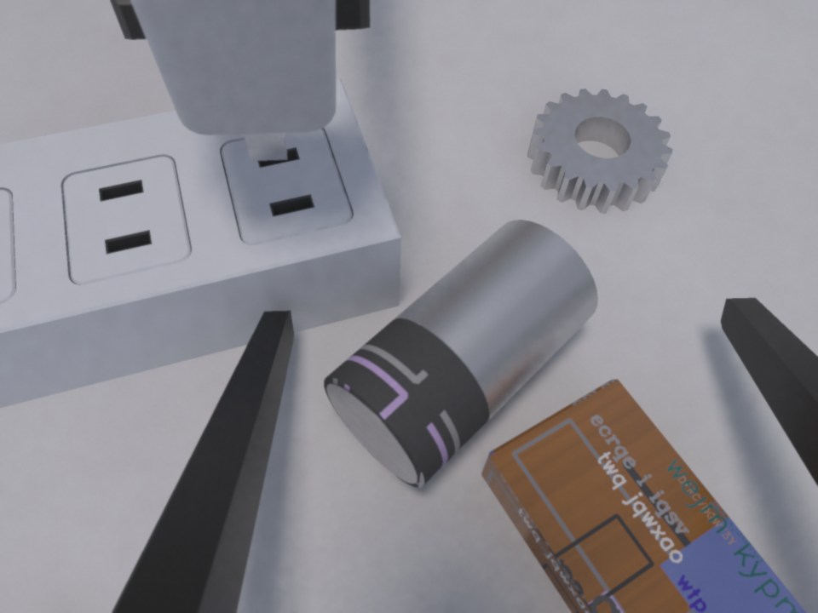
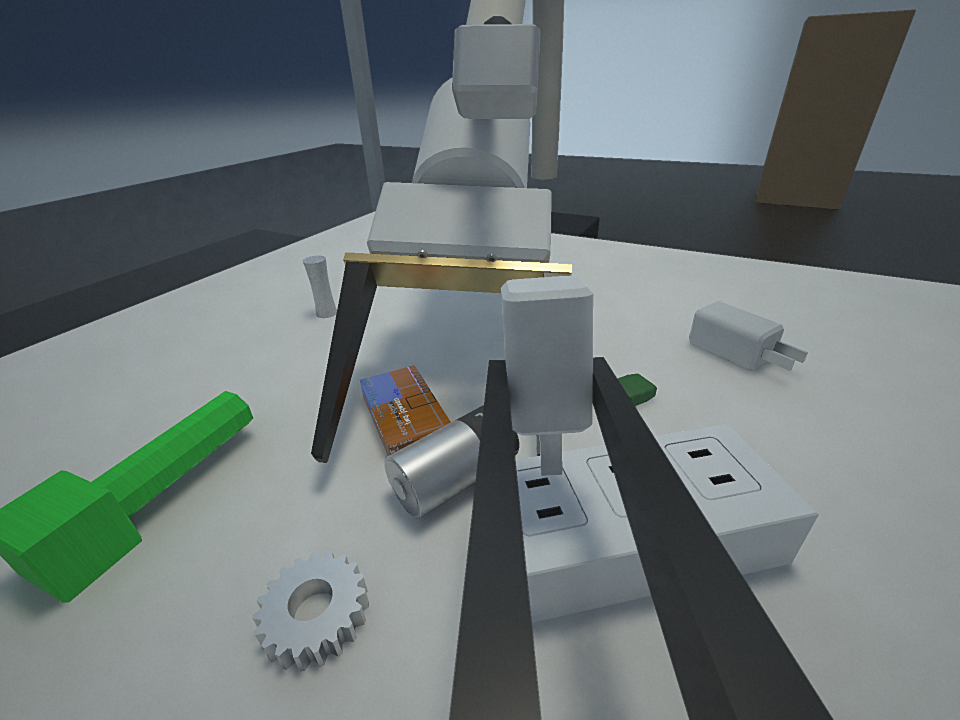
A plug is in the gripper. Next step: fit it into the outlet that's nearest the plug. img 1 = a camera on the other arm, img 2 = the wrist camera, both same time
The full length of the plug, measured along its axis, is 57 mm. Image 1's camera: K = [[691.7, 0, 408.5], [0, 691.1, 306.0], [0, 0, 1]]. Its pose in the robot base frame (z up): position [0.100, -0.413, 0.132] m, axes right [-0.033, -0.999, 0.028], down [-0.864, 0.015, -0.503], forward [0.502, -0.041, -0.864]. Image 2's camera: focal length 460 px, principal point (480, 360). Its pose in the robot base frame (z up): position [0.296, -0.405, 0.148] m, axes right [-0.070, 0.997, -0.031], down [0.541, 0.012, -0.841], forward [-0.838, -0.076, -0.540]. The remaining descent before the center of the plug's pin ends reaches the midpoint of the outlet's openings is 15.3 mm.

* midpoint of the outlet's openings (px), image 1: (284, 180)
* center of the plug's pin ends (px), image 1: (267, 125)
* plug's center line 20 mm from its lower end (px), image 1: (254, 53)
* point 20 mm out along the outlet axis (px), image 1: (270, 104)
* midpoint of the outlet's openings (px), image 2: (543, 497)
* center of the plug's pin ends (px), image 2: (548, 463)
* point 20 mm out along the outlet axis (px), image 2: (546, 453)
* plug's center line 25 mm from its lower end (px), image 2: (546, 390)
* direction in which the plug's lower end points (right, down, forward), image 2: [0.07, 0.94, 0.33]
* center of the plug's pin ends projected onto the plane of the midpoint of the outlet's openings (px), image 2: (546, 496)
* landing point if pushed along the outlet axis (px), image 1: (279, 182)
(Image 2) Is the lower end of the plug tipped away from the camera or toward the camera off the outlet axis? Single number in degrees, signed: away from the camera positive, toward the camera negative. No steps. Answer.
-13
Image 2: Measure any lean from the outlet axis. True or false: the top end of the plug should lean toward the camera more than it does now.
True
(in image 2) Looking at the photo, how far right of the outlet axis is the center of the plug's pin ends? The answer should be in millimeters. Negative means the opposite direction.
+1.0
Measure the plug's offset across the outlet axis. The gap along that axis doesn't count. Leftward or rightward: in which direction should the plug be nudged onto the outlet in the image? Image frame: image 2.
Leftward
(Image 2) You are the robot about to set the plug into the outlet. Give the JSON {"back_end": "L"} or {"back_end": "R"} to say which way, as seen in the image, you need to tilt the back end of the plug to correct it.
{"back_end": "R"}
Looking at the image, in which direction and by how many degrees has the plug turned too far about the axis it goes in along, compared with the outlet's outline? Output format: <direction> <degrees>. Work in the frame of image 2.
clockwise 11
